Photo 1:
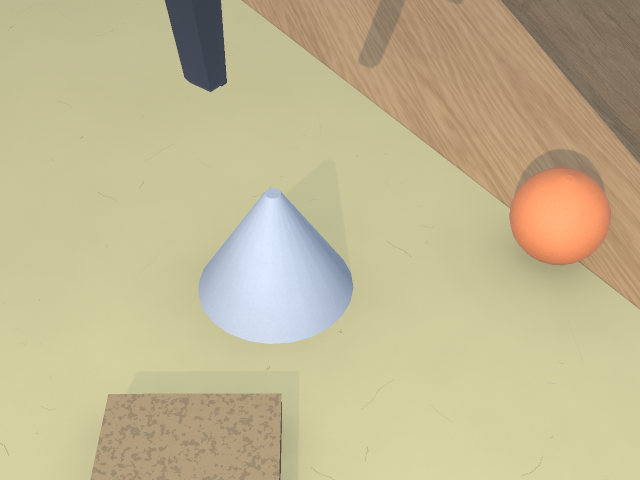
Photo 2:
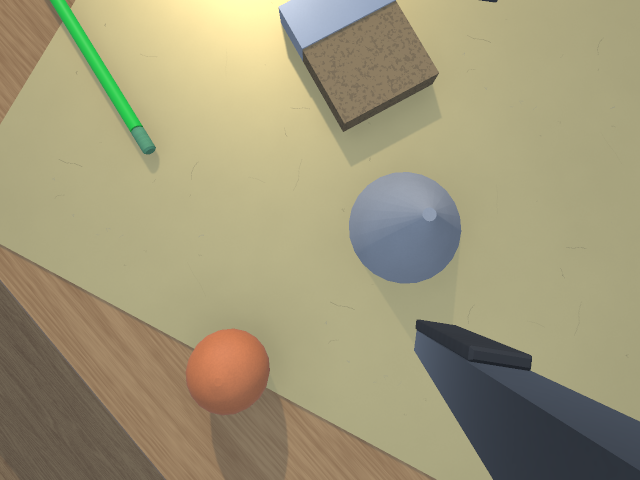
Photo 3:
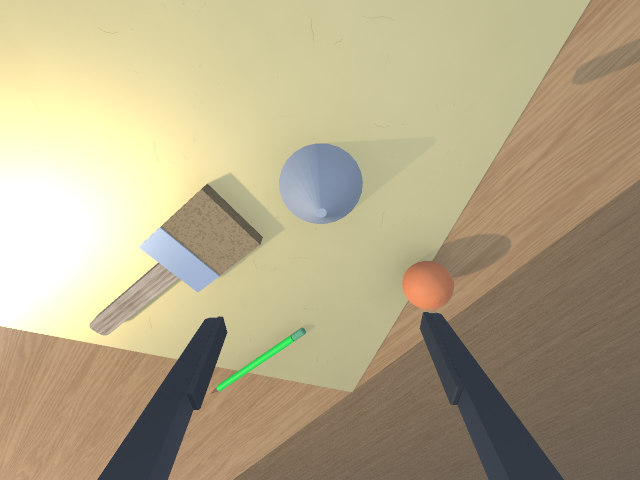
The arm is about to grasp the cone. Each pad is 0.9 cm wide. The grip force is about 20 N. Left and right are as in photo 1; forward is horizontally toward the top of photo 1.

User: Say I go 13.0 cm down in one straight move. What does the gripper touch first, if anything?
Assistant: The table
